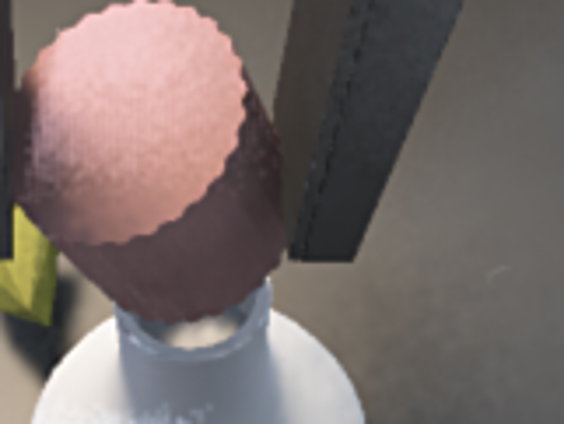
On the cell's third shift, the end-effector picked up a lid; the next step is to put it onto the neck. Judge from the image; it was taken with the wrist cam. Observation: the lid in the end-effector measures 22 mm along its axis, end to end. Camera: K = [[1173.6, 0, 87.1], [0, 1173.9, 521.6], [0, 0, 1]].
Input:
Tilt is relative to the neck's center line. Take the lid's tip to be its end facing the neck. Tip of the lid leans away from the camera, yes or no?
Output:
Yes

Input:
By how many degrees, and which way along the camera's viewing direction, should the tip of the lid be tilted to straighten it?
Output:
10° toward the camera

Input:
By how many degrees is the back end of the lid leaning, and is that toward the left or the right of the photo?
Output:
18°, toward the left.

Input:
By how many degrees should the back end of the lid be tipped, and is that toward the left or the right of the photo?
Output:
18°, toward the right.

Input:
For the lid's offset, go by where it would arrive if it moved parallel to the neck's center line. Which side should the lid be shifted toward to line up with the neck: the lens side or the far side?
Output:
the lens side

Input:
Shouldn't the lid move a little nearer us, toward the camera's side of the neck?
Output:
Yes
